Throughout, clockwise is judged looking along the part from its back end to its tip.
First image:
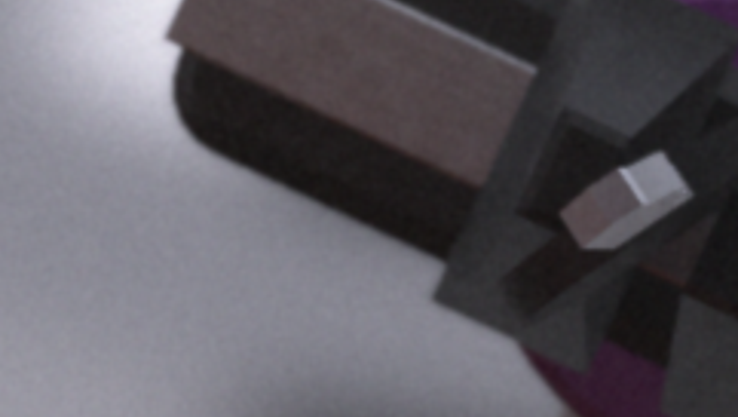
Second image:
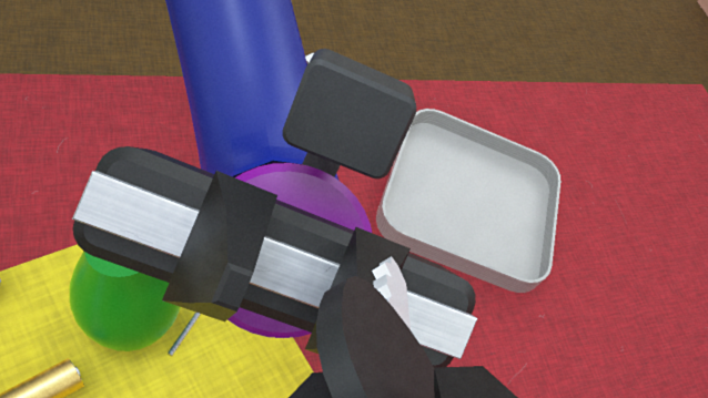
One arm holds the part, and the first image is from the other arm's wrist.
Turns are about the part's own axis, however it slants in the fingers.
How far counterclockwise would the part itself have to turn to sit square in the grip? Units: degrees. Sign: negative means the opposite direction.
-31
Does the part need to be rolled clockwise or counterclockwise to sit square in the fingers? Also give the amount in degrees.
Clockwise, 31 deg
